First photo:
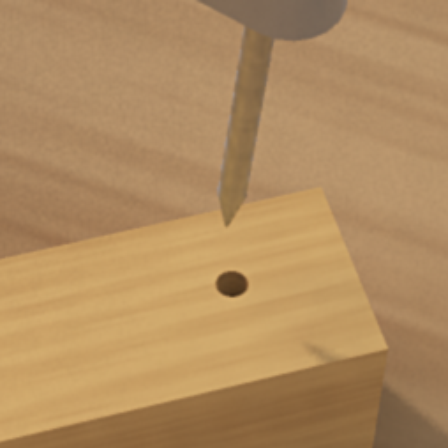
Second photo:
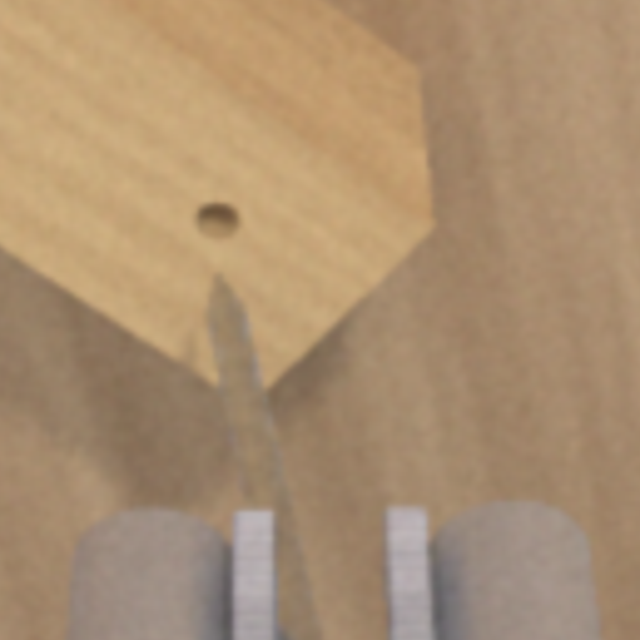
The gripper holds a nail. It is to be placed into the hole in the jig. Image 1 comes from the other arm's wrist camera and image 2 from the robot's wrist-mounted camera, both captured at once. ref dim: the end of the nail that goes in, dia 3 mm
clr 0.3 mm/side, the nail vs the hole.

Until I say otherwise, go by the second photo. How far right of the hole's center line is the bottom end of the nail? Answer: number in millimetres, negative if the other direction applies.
0.1
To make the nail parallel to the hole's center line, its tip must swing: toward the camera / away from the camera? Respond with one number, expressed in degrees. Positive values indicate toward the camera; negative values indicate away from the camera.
-1.2
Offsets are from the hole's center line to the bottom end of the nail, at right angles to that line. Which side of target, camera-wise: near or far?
Near.
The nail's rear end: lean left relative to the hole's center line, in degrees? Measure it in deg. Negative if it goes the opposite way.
-8.4
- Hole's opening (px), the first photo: [232, 284]
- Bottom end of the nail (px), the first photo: [226, 225]
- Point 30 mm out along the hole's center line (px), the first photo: [240, 81]
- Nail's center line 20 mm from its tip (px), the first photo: [252, 71]
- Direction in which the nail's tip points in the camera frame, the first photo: [-0.11, 0.54, 0.83]
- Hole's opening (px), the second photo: [217, 221]
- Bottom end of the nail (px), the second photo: [217, 274]
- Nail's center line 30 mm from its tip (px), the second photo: [278, 549]
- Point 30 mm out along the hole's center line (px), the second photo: [210, 470]
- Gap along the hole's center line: 8.6 mm
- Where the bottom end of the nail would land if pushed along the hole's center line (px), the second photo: [219, 210]
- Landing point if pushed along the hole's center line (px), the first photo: [224, 278]
